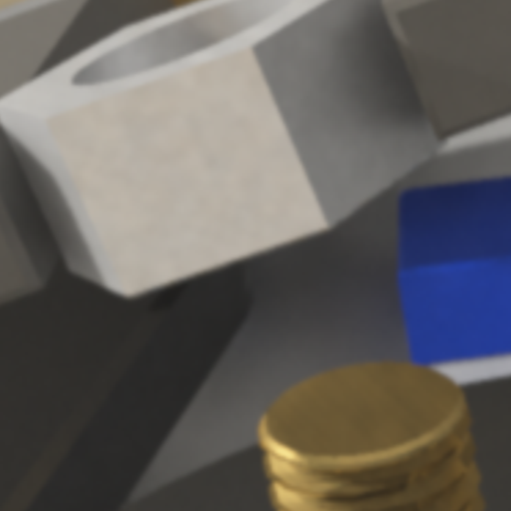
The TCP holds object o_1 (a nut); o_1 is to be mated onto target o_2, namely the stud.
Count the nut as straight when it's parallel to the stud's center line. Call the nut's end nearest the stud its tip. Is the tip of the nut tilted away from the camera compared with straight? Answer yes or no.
no
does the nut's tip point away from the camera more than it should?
no
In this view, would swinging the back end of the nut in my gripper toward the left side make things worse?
Yes
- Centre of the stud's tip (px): (361, 407)
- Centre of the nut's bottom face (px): (260, 209)
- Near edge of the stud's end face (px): (371, 453)
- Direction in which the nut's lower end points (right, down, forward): [0.33, 0.89, 0.33]
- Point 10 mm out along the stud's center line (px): (340, 289)
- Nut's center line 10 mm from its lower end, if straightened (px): (236, 81)
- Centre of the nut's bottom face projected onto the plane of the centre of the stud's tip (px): (299, 413)
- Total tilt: 16°
